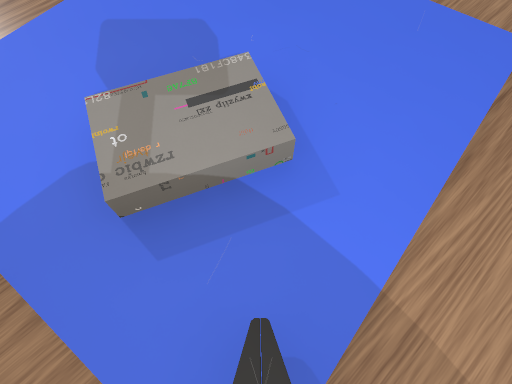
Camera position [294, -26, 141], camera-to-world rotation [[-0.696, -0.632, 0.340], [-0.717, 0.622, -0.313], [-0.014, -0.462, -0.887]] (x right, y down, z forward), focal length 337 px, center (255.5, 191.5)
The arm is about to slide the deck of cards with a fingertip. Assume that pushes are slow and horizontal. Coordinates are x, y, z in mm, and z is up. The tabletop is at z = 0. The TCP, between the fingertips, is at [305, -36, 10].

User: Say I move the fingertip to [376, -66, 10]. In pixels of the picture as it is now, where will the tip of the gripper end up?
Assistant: [198, 156]

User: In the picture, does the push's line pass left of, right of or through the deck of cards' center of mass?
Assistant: Through it

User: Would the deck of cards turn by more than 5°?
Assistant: No.
